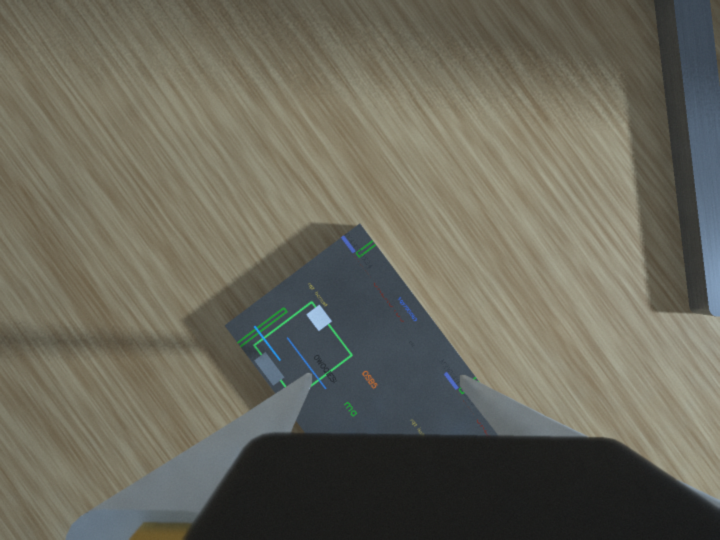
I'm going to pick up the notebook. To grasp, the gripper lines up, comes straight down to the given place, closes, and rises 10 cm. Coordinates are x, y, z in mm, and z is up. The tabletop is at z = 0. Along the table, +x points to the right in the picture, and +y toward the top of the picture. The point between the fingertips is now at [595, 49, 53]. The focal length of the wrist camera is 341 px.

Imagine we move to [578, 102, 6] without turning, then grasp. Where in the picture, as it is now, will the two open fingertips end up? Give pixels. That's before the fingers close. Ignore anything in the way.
[295, 261] and [407, 262]

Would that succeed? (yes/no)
no

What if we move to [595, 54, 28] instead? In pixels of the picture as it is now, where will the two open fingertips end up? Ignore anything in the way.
[319, 353] and [445, 354]

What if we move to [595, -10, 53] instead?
[312, 516] and [459, 518]

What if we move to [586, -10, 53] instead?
[292, 514] and [440, 517]

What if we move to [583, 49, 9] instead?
[303, 353] and [417, 354]

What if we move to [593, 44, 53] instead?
[308, 392] and [456, 393]
